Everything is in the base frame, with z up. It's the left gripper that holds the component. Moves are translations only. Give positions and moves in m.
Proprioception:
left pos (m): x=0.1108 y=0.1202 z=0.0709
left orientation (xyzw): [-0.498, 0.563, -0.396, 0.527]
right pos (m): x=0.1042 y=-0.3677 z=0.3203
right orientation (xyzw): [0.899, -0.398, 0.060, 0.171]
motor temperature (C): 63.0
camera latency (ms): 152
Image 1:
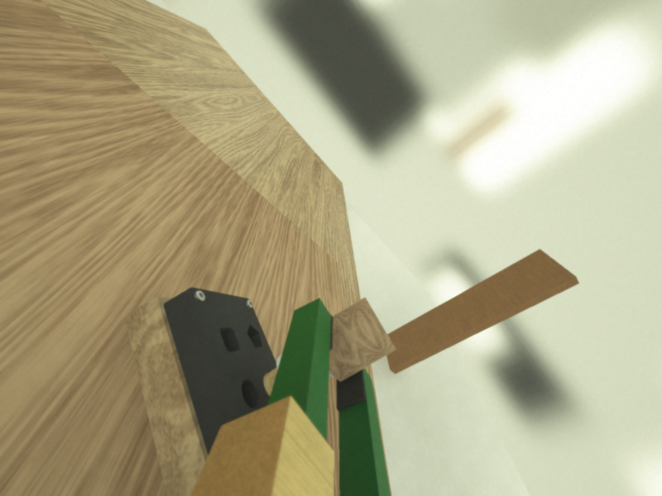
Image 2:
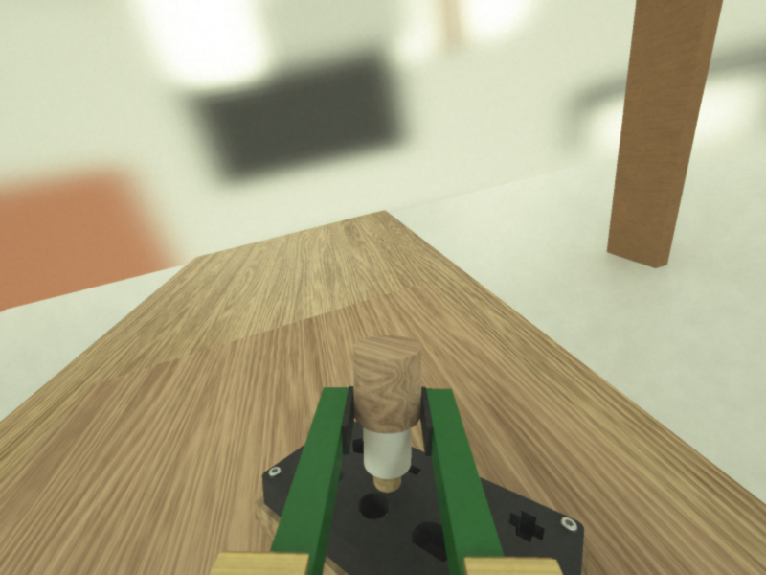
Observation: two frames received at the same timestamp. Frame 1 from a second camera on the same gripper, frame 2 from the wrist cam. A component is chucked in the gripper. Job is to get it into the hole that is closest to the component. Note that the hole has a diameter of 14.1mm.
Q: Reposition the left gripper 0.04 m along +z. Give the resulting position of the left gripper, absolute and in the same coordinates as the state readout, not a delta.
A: x=0.1108 y=0.1202 z=0.1109
